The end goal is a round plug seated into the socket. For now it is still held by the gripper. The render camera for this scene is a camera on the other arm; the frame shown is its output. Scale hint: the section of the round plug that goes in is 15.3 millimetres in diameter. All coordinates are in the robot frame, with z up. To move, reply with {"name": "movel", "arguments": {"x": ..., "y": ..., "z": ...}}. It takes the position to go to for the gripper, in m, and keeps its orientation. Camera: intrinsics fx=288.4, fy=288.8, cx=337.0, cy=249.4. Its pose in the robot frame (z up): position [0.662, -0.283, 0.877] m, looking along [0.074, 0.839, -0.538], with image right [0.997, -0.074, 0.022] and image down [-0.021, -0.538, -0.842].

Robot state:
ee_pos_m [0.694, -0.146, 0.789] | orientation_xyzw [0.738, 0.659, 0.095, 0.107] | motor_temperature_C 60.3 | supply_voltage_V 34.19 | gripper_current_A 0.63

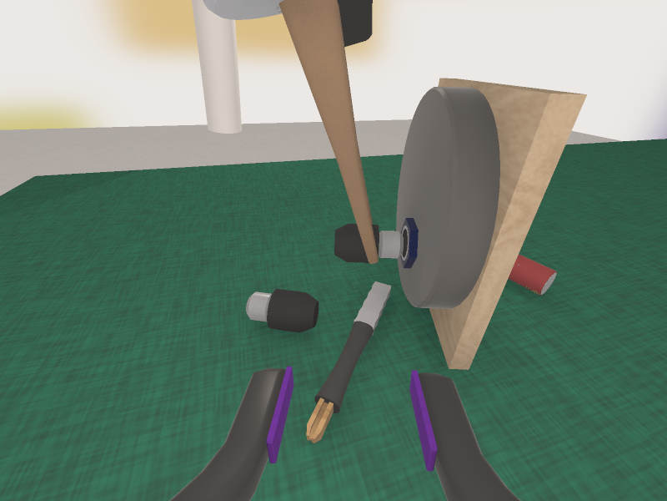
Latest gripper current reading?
0.63 A
